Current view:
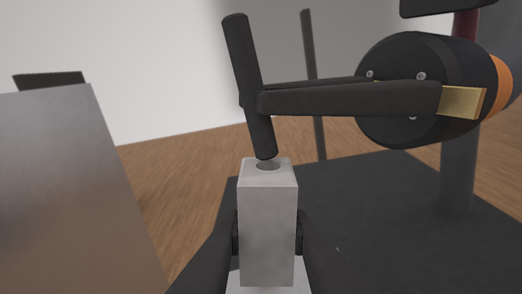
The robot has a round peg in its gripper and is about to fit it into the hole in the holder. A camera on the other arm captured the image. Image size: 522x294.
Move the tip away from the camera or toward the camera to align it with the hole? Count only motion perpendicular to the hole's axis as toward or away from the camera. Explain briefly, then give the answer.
Tip at [267, 156], hole at [268, 165]
Gap along the axis ≈ 2.4 mm
Pushed straight in, it lands at [267, 161]
Its miss has a component of 4.2 px away from the camera
Scale that way ≈ 0.8 px/mm
Offset = 4.2 / 0.8 = 5.2 mm
=> toward
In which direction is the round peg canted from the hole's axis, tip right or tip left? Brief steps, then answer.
Tip at [267, 156]
50 mm back along its center line: [241, 47]
If it were straight, that would be at [268, 43]
The difference has a component of 27.9 px left
At about 2.38 px/mm, that's 27.9 / 2.38 = 11.7 mm
Its back end leans asin(11.7 / 50) = 14° that way, so its tip points right
=> right
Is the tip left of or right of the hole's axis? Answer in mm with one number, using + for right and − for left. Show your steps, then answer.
Tip at [267, 156], hole at [268, 165]
Gap along the axis ≈ 2.4 mm
Pushed straight in, it lands at [267, 161]
Its miss has a component of 0.7 px left
Scale that way ≈ 2.13 px/mm
Offset = 0.7 / 2.13 = 0.3 mm
=> -0.3
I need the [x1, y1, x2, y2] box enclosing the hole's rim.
[255, 161, 280, 170]
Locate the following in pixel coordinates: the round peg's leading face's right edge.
[276, 154]
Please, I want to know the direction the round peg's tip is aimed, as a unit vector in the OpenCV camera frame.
[0.23, 0.94, 0.26]
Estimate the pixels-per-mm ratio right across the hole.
2.2
